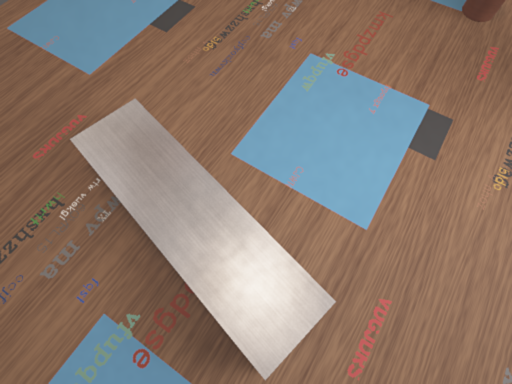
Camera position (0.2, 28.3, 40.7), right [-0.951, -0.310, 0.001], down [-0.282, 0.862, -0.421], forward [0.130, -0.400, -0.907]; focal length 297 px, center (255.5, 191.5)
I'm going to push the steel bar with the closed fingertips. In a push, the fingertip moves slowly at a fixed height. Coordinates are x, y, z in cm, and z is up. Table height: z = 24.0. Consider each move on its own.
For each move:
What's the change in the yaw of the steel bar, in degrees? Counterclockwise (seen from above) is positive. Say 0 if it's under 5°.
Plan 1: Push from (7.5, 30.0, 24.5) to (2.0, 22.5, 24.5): 39
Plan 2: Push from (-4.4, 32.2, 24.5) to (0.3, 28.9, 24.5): 0
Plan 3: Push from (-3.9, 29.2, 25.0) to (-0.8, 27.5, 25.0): 0
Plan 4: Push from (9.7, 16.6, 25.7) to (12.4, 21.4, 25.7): 21
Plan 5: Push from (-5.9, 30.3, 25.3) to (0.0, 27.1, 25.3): 0
